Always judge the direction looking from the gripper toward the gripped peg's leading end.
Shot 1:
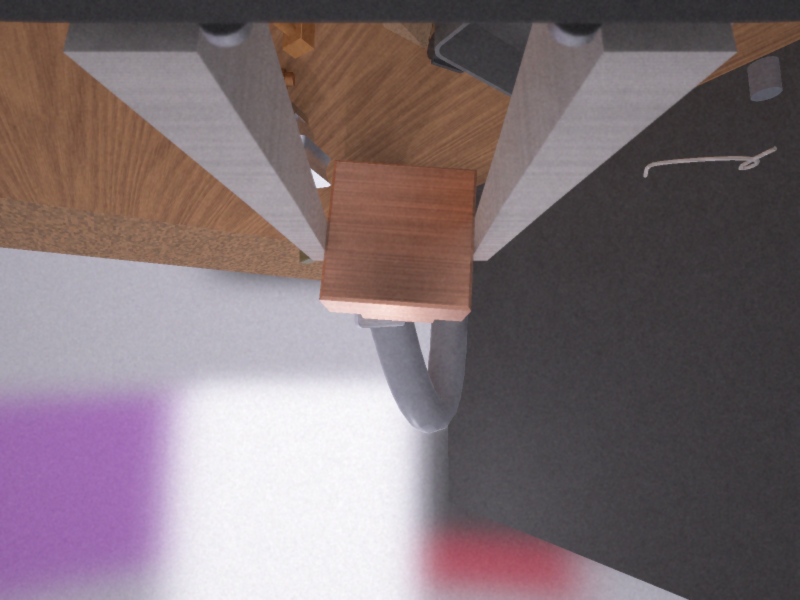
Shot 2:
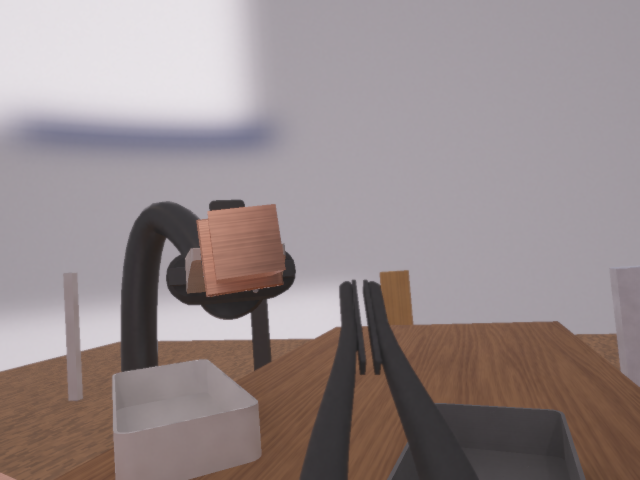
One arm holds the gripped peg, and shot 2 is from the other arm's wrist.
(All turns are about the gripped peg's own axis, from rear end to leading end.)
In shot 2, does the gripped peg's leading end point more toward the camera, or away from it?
toward
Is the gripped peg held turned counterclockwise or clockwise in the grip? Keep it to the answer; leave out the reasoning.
clockwise
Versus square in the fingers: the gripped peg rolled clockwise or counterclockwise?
clockwise
